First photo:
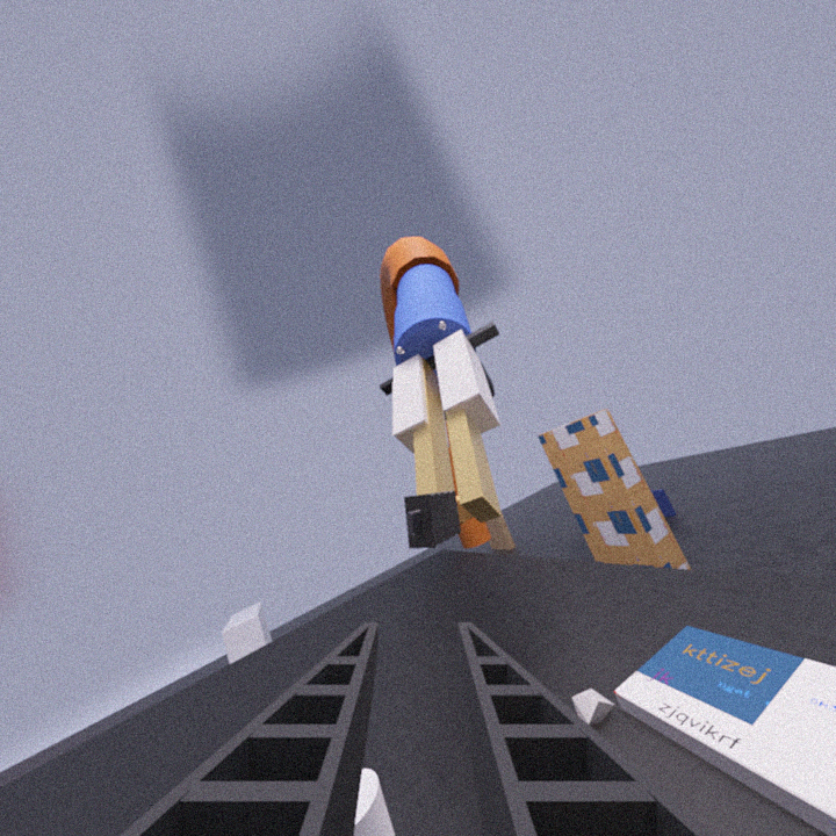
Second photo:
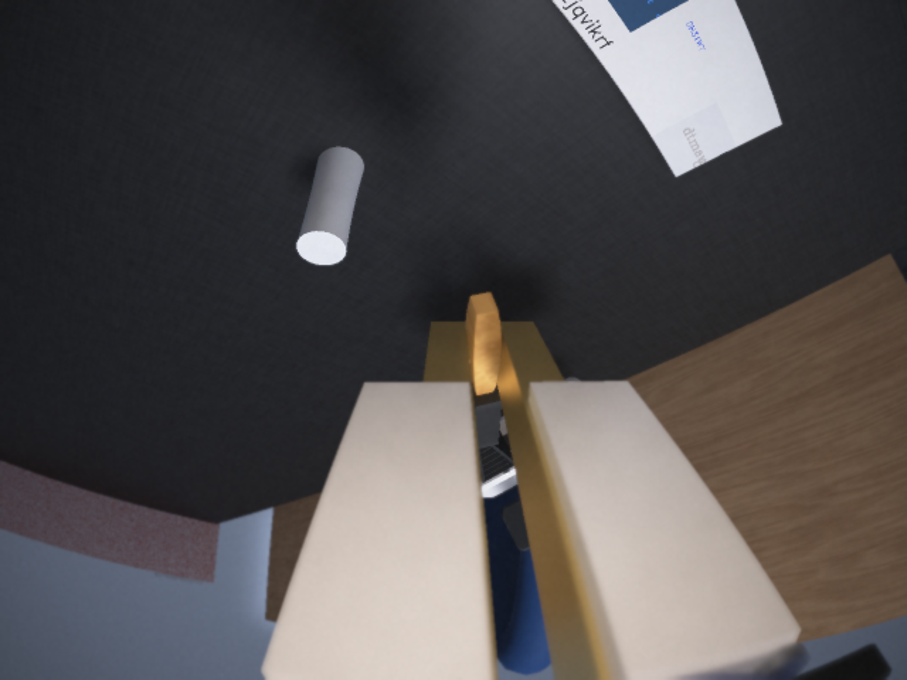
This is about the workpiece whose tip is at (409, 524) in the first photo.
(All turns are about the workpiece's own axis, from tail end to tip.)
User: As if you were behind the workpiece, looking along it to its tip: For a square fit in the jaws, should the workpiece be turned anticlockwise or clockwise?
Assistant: Clockwise
